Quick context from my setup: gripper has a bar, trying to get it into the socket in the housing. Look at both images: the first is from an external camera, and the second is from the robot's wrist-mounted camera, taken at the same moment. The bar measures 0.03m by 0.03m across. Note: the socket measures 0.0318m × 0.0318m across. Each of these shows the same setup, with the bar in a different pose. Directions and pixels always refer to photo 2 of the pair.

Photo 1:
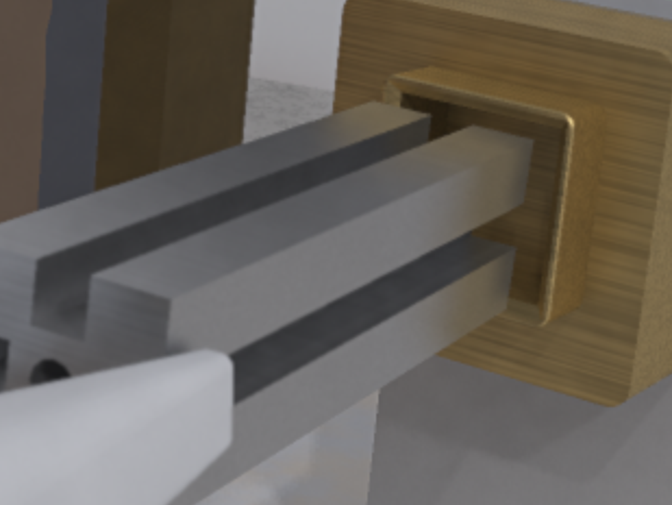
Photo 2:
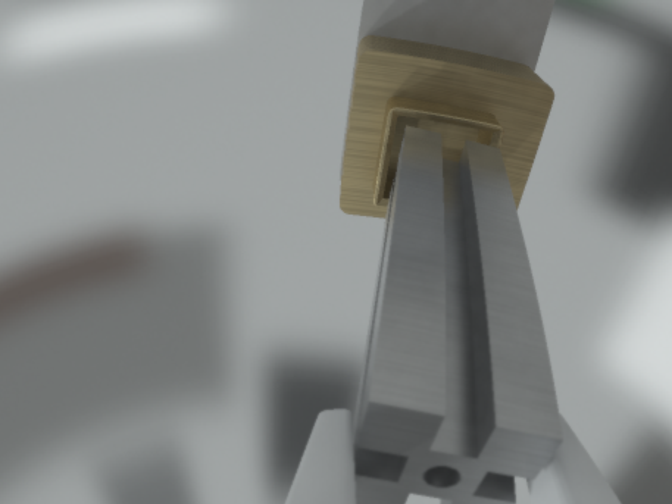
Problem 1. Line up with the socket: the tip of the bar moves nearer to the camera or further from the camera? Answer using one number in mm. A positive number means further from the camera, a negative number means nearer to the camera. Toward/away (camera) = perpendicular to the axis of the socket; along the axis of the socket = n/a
-0.6

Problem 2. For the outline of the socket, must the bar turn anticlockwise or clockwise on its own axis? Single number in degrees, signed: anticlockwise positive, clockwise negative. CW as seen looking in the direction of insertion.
2
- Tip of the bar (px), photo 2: [442, 177]
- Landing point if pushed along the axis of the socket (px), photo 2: [439, 168]

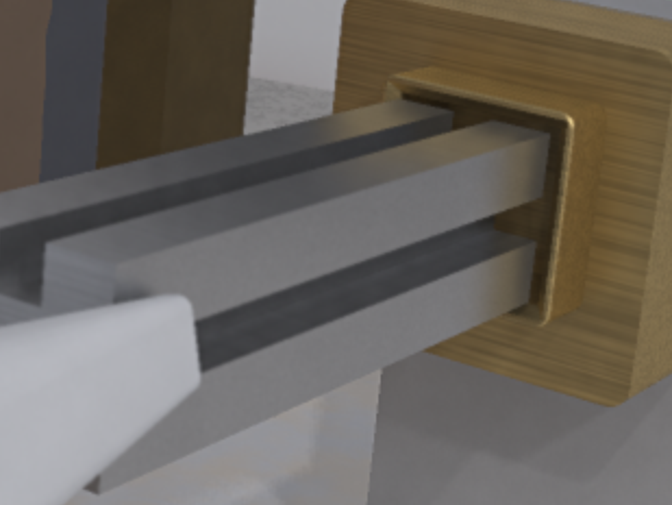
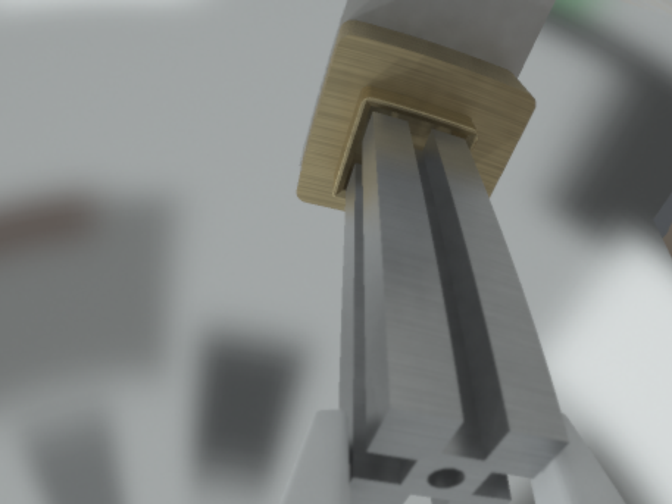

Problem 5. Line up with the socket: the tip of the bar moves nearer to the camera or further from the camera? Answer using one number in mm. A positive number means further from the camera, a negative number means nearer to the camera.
-0.1

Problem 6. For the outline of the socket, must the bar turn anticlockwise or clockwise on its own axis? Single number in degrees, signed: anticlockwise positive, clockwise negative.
0
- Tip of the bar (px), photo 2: [403, 164]
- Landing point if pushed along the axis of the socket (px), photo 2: [403, 164]

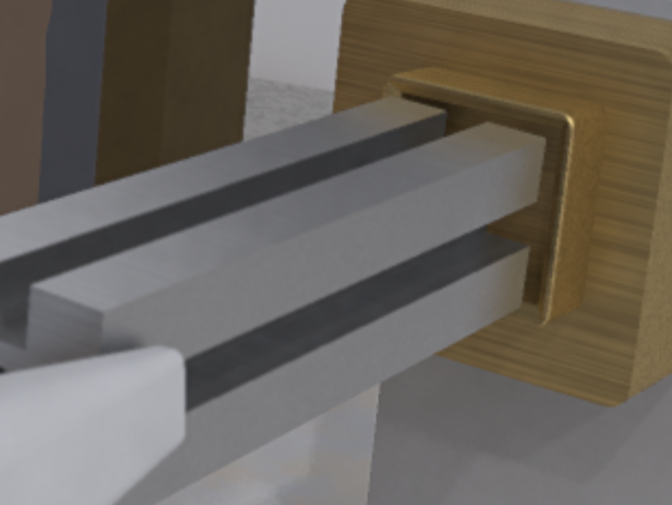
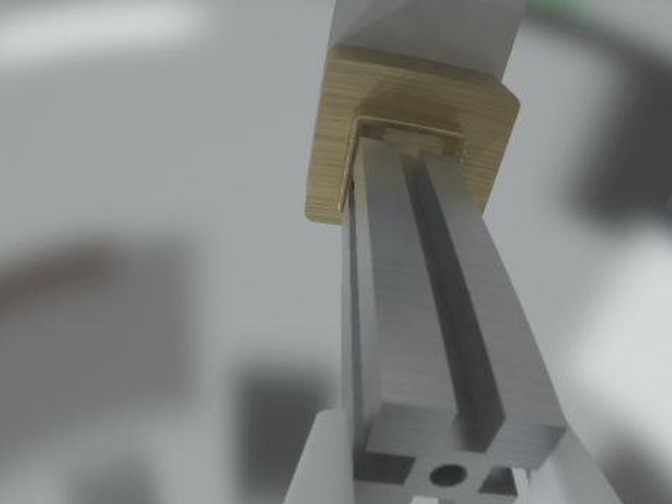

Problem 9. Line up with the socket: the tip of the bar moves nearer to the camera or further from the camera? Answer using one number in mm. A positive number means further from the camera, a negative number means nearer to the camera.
-0.6

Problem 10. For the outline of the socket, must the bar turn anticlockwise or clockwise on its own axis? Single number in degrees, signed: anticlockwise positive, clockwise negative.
2
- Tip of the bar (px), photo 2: [396, 187]
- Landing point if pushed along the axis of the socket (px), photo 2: [394, 178]
